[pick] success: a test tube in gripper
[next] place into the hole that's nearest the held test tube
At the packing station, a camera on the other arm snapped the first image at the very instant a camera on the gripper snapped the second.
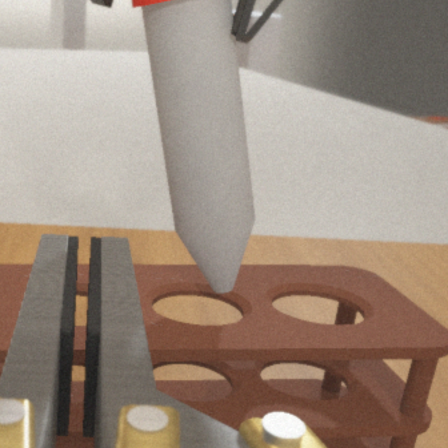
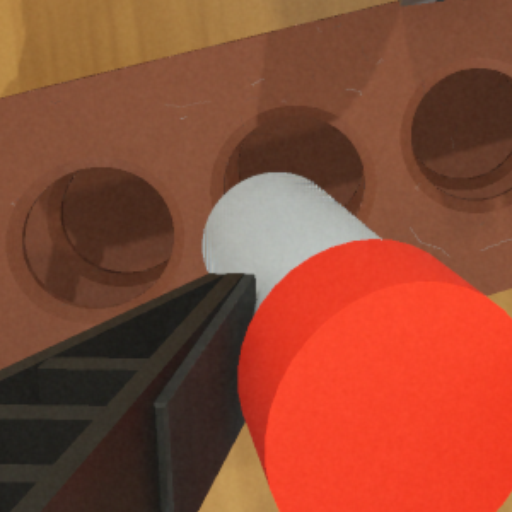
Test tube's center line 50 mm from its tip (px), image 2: (328, 313)
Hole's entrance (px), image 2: (294, 186)
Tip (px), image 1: (223, 289)
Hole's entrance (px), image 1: (198, 302)
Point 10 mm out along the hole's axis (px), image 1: (202, 261)

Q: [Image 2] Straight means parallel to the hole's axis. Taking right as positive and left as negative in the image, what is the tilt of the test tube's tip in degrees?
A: -14°

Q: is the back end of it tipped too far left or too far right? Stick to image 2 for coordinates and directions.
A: right
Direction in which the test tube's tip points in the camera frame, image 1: [0.20, 0.91, 0.36]
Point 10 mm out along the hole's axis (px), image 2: (290, 198)
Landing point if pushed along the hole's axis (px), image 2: (256, 211)
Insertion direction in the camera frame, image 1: [-0.03, 0.91, 0.41]
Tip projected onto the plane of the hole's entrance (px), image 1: (222, 298)

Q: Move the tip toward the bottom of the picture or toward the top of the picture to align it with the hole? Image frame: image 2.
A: Up
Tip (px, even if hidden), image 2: (254, 215)

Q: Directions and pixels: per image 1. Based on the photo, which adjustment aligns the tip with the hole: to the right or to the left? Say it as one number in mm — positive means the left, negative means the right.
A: 5.3

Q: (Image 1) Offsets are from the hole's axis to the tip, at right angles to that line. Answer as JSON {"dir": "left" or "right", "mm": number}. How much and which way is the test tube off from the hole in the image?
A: {"dir": "right", "mm": 5.3}
